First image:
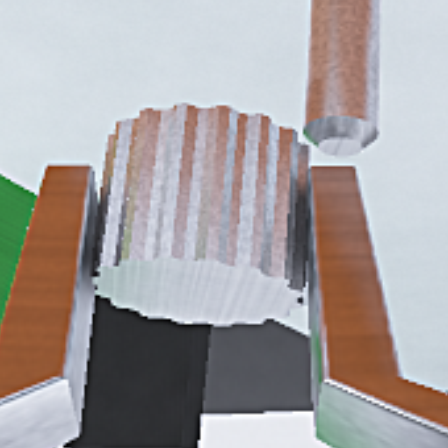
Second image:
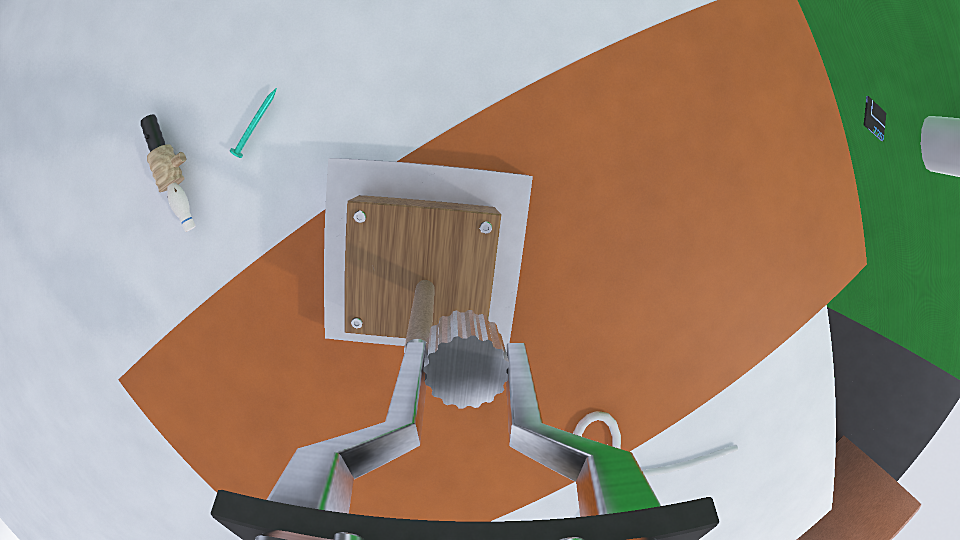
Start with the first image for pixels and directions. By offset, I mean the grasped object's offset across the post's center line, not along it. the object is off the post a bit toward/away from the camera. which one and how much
away, 2.5 mm

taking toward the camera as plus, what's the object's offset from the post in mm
-2.5 mm

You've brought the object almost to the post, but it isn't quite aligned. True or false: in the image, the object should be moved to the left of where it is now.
False
